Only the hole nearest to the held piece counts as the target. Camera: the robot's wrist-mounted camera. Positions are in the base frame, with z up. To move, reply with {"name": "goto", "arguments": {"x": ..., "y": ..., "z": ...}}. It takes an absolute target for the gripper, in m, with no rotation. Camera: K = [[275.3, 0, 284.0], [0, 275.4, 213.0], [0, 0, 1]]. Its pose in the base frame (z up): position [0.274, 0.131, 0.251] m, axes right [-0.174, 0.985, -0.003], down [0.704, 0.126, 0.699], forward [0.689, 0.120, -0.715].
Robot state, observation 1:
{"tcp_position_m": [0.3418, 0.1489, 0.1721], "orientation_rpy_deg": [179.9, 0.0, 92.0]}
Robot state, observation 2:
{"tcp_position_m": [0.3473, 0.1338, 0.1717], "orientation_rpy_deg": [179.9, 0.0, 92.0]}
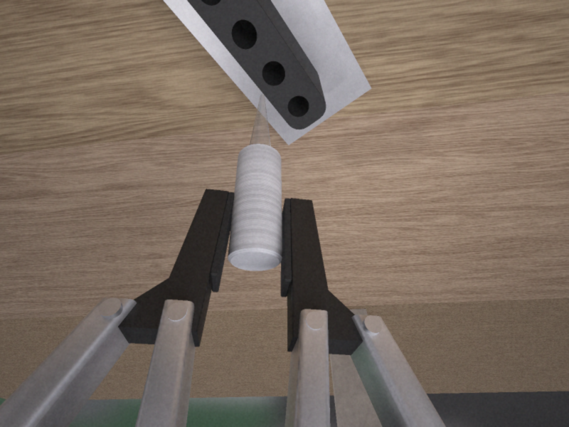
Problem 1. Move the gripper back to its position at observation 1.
{"name": "goto", "arguments": {"x": 0.3418, "y": 0.1489, "z": 0.1721}}
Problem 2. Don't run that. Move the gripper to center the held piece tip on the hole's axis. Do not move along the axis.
{"name": "goto", "arguments": {"x": 0.3493, "y": 0.1386, "z": 0.1717}}
